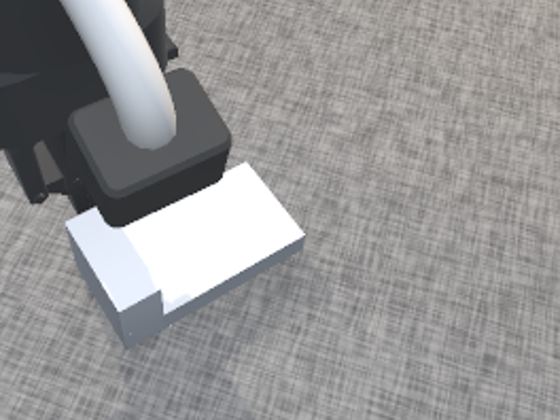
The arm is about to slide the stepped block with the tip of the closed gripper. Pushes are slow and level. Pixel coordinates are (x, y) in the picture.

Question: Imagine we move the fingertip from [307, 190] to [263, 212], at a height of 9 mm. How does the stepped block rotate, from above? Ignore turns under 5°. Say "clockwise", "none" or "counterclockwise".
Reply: none
